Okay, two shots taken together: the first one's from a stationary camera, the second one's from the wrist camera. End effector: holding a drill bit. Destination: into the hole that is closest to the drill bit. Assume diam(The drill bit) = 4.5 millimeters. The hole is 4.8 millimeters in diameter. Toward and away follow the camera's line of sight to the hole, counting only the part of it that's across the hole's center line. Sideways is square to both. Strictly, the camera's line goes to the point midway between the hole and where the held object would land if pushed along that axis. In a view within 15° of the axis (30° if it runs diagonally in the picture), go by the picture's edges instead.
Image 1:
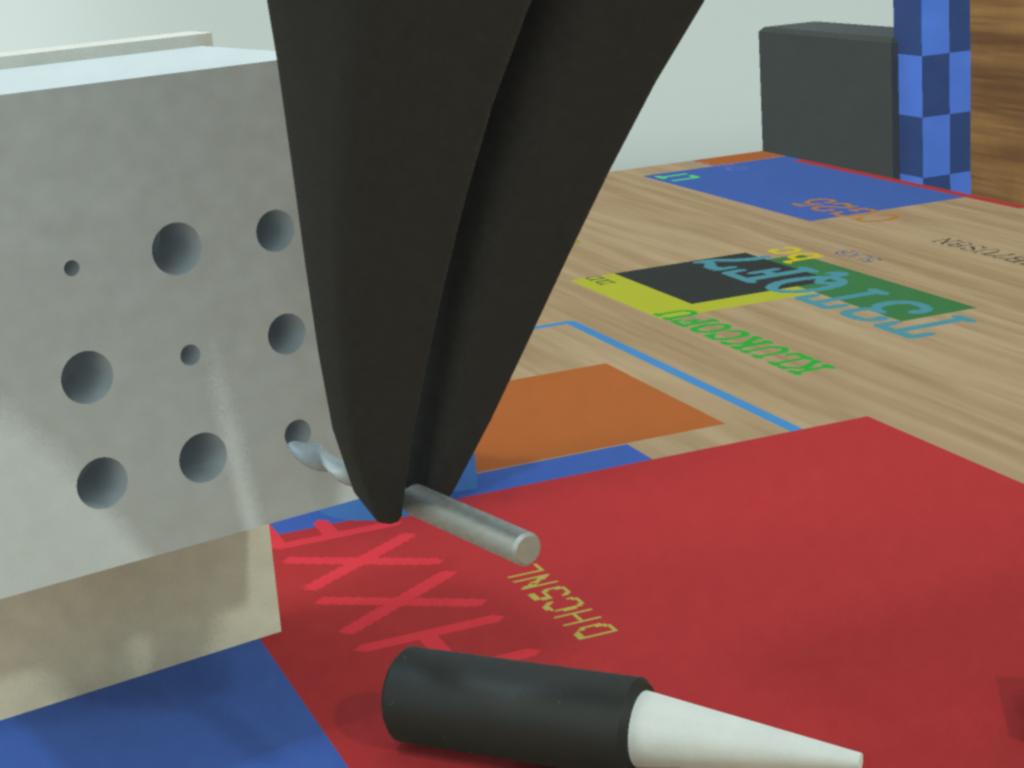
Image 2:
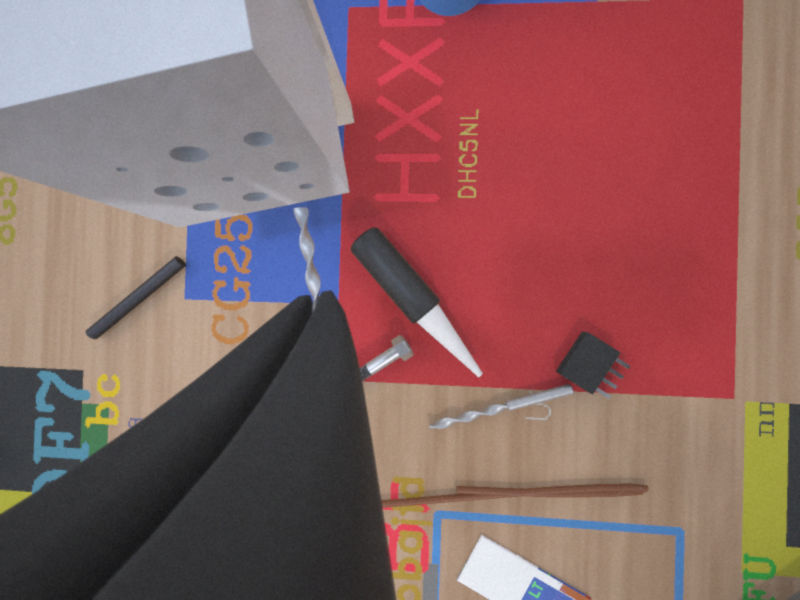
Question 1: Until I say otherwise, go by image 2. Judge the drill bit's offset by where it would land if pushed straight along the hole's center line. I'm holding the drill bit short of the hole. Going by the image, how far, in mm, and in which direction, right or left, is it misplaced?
2.9 mm, left
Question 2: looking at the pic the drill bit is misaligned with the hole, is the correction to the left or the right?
to the right
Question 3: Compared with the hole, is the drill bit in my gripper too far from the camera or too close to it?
It's too far from the camera.
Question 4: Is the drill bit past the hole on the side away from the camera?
Yes
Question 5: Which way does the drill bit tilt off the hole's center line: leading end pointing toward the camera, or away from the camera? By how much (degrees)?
0.4° away
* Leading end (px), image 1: (299, 448)
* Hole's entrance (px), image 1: (297, 433)
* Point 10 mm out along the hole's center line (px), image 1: (327, 447)
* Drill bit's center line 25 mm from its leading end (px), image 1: (378, 483)
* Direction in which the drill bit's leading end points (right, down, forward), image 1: [-0.56, -0.17, 0.81]
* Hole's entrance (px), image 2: (306, 186)
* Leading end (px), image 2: (300, 208)
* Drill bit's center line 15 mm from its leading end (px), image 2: (308, 254)
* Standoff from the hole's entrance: 0.65 cm
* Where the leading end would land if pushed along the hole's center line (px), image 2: (297, 188)
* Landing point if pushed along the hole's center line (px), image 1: (280, 439)
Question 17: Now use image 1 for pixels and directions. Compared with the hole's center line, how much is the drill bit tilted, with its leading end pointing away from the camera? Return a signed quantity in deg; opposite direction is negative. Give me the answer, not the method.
0.3
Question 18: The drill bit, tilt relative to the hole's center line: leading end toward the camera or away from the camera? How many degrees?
0.3° away
